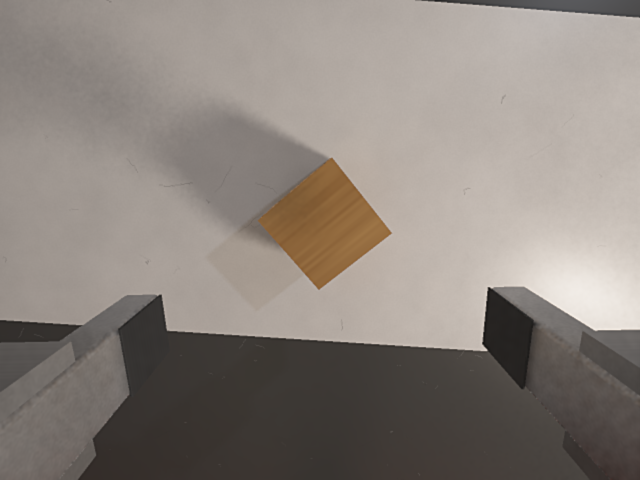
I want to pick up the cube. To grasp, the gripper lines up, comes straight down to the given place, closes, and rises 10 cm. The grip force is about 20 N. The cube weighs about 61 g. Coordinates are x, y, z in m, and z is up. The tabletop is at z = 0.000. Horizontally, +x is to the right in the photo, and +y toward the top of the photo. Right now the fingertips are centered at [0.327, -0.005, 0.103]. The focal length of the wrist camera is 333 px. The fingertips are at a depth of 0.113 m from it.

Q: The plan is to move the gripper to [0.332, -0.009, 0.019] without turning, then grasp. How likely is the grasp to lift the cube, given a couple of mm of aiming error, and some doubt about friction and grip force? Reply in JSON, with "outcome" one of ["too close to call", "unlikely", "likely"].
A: {"outcome": "unlikely"}

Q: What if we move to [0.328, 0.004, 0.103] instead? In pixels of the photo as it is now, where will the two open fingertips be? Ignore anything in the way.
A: [166, 299] and [490, 291]

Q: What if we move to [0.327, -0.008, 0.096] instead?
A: [175, 320] and [474, 313]
